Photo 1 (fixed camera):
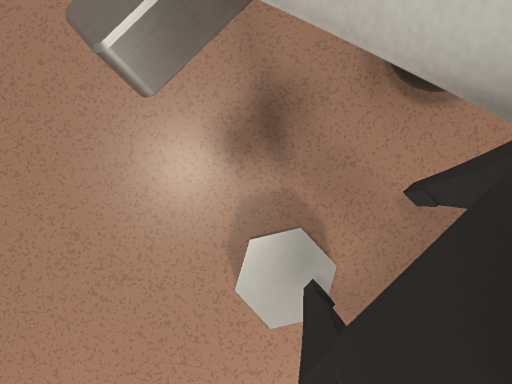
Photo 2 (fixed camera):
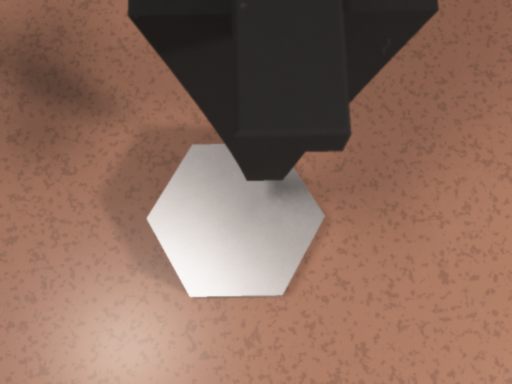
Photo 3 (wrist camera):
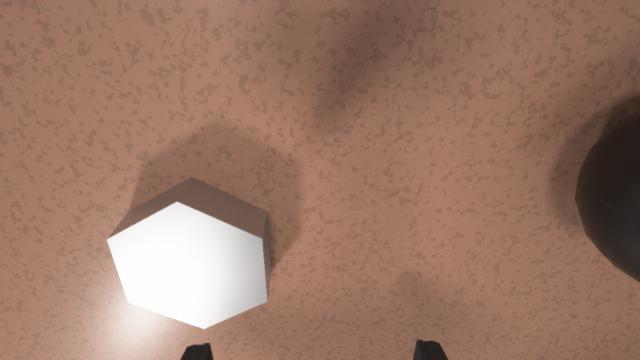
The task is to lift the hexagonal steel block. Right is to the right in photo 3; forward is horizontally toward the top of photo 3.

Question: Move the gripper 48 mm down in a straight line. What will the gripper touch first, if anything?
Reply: The hexagonal steel block
